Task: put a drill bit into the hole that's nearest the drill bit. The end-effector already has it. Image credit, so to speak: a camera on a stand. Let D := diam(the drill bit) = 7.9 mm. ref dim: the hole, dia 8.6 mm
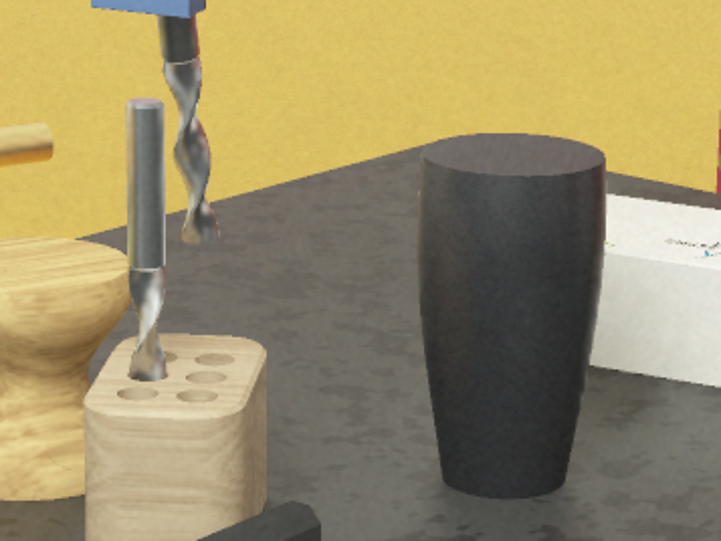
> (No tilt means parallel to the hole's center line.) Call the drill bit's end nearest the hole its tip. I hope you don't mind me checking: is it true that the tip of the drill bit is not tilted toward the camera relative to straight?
Yes
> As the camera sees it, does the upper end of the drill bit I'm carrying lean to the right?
No
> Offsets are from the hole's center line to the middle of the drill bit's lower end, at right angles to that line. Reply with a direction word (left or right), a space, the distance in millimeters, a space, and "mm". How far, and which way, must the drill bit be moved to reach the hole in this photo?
right 3 mm
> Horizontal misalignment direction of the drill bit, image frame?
left
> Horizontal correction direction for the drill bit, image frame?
right
